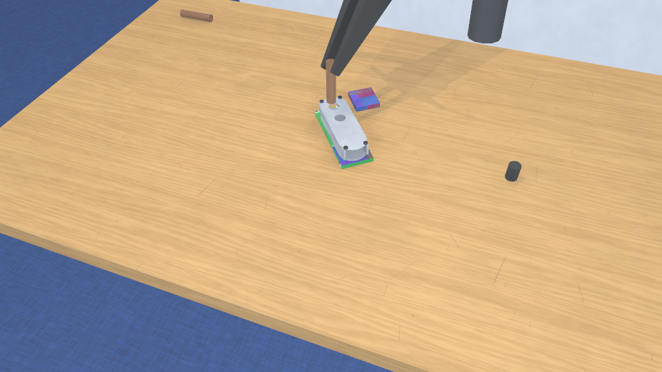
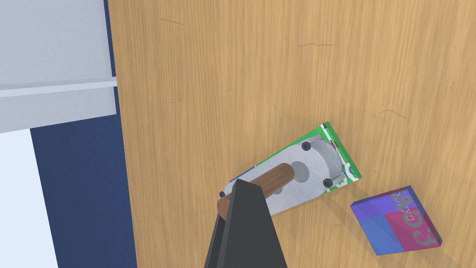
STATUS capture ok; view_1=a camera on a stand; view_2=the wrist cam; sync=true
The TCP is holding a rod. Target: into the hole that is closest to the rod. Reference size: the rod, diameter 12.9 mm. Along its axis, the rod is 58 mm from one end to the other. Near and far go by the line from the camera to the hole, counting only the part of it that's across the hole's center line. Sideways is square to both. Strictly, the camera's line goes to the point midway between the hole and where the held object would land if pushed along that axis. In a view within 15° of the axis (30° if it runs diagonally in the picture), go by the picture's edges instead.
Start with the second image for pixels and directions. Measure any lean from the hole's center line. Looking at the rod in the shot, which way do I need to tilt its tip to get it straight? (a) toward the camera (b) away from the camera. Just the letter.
a

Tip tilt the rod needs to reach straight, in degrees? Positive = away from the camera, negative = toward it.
-3°

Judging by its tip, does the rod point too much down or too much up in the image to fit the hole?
up

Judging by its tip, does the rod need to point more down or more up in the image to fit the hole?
down

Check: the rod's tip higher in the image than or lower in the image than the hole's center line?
Higher

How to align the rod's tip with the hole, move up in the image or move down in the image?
Down

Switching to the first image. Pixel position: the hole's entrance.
(333, 106)

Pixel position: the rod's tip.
(331, 101)

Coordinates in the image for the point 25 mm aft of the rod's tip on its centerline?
(331, 84)

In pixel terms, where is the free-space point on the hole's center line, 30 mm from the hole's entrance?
(333, 87)

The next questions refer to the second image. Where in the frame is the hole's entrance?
(299, 171)

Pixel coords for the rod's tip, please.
(285, 172)

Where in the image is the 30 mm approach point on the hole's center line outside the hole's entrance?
(273, 187)

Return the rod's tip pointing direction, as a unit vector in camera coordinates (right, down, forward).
[0.61, -0.21, 0.76]

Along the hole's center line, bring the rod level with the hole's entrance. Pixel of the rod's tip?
(294, 167)

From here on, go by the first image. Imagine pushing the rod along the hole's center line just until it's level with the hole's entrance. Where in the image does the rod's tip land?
(331, 107)
